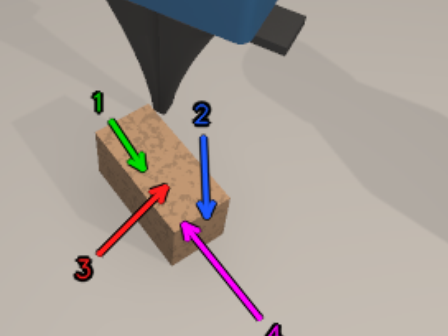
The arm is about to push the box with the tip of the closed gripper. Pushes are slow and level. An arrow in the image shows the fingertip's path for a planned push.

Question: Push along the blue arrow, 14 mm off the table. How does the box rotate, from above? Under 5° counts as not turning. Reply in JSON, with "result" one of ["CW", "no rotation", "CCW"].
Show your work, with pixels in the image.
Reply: The push goes from [203, 137] to [206, 216].
In the image, it goes mostly down.
The center of mass is at [160, 183]. Projected to the push's height, it's at [159, 187].
The push's line passes right of the center of mass.
Pushing down, right of the center of mass, turns it clockwise.
Answer: {"result": "CW"}
